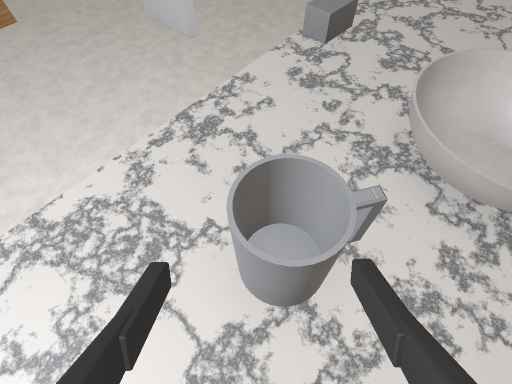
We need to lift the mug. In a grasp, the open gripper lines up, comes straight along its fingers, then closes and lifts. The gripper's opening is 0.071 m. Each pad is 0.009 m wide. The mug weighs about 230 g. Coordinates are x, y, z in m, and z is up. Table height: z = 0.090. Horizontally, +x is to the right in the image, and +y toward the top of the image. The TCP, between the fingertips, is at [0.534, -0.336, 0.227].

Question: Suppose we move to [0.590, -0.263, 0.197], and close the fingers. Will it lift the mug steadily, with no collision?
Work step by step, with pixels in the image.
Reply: Open fingertips: [293, 170] and [409, 168]
Their height above the table: 0.107 m
Way in: clear.
Between the pads: nothing. They close 0.006 m to the side of it.
Answer: No.

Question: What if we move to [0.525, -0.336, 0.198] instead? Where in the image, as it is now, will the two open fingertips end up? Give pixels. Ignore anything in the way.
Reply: [166, 292] and [315, 290]

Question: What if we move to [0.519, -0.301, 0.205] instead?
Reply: [162, 220] and [298, 218]

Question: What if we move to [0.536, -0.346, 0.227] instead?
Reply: [170, 300] and [359, 298]
